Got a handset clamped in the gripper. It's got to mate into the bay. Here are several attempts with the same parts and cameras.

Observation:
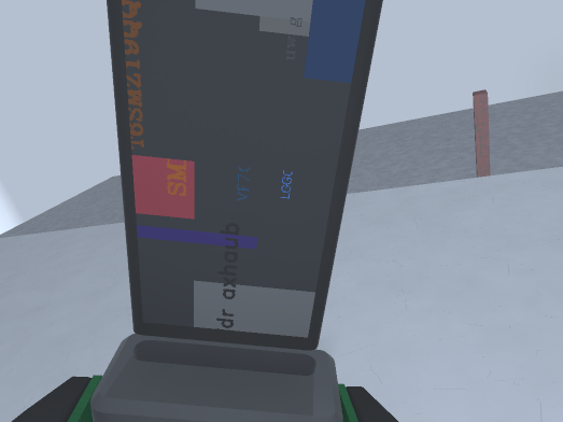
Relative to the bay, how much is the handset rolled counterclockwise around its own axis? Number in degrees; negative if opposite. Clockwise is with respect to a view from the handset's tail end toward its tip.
0
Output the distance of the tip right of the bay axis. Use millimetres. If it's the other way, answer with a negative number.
0.0
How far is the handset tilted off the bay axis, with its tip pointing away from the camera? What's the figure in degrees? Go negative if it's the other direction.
0
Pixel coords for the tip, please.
(226, 336)
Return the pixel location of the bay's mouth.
(225, 357)
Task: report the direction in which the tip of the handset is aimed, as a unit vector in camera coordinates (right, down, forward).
[-0.10, 0.88, 0.47]

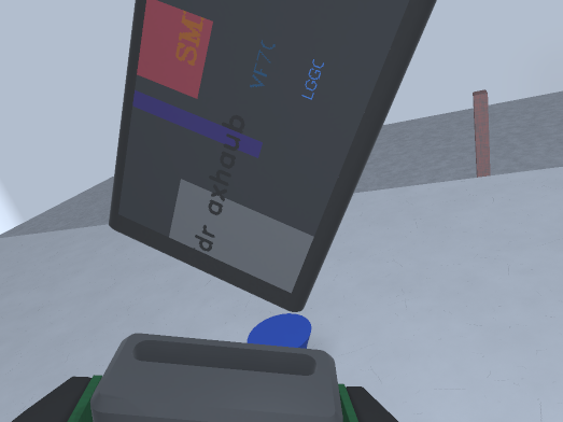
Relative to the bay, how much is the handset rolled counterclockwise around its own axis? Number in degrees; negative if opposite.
-17
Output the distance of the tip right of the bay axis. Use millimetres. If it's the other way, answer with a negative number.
-6.2
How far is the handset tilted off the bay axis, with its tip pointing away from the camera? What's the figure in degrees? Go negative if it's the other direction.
+3
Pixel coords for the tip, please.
(204, 264)
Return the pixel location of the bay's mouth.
(225, 357)
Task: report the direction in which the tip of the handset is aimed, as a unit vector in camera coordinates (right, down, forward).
[-0.30, 0.82, 0.48]
